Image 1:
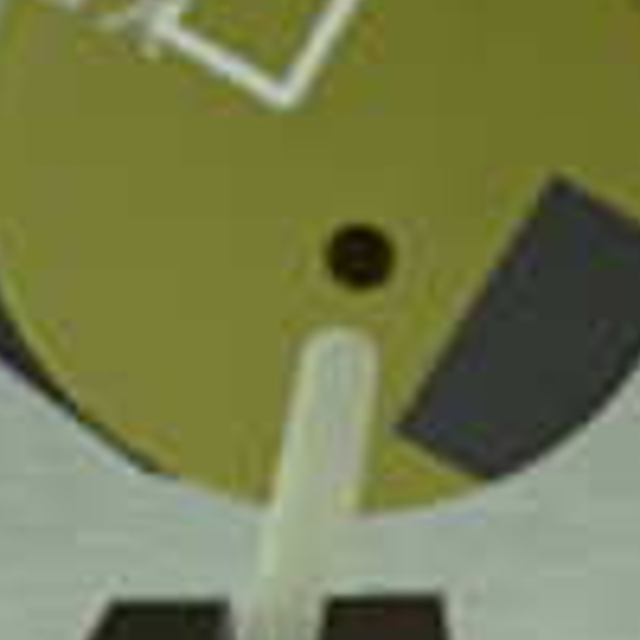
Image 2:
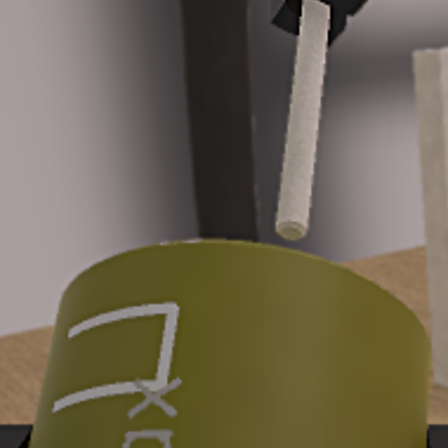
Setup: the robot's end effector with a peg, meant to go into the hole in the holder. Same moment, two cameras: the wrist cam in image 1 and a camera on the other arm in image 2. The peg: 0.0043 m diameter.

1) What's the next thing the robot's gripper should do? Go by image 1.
It's lined up and straight, so guide it straight in.
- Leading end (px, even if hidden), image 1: [341, 358]
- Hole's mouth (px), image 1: [360, 258]
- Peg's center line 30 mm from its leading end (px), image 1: [302, 575]
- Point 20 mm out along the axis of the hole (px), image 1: [340, 368]
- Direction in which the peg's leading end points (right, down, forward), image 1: [0.00, -0.42, 0.91]
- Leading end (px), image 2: [290, 233]
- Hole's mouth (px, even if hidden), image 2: [276, 353]
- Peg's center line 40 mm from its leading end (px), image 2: [316, 11]
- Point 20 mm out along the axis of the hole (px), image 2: [291, 223]
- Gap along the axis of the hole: 18 mm
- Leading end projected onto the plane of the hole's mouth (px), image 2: [277, 353]
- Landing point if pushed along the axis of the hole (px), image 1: [359, 258]
